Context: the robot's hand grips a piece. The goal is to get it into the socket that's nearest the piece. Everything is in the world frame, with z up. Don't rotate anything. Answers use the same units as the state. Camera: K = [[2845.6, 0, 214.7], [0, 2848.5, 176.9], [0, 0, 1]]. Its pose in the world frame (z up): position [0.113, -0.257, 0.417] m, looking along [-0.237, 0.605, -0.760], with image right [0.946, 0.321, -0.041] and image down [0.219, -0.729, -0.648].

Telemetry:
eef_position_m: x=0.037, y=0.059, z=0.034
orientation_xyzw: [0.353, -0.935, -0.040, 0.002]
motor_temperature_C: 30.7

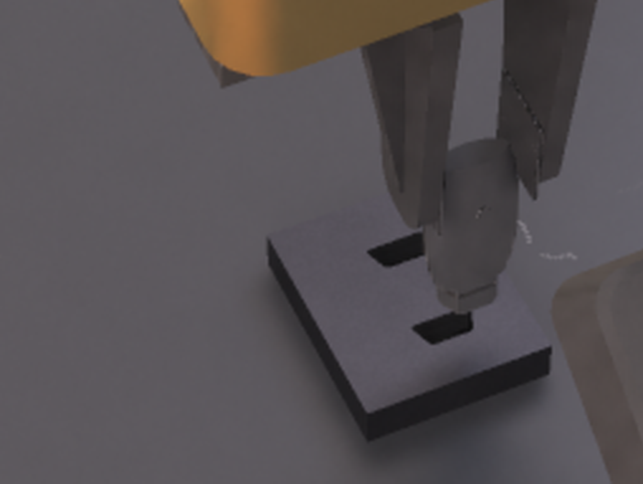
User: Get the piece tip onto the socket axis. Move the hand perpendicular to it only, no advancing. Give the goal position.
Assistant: x=0.032, y=0.060, z=0.034
